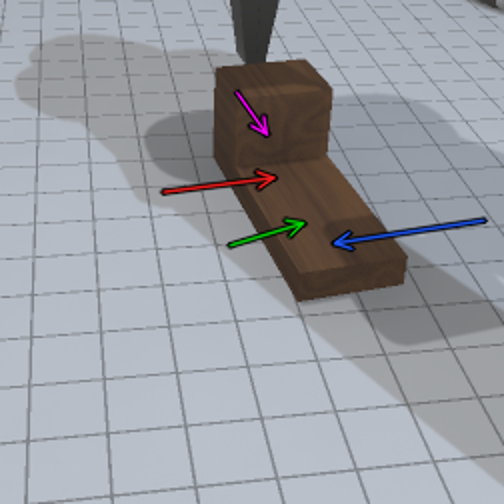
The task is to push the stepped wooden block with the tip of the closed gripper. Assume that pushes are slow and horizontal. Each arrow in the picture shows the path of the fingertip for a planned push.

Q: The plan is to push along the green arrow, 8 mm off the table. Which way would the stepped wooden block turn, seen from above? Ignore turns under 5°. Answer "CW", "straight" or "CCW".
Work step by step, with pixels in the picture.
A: The push goes from (230, 245) to (303, 223).
In the picture, it goes mostly right.
The center of mass is at (287, 161). Projected to the push's height, it's at (285, 177).
The push's line passes below the center of mass.
Pushing right, below the center of mass, turns it counterclockwise.
Answer: CCW
